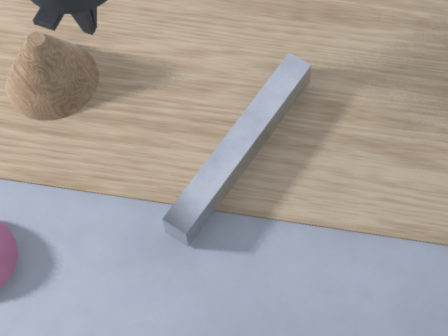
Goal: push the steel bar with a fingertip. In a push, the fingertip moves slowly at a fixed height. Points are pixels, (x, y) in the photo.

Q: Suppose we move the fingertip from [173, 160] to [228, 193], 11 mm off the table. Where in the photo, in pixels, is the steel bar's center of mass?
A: [240, 146]

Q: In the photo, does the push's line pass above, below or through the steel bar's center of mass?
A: Below it

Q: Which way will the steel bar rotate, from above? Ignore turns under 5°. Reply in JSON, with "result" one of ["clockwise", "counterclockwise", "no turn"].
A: {"result": "counterclockwise"}
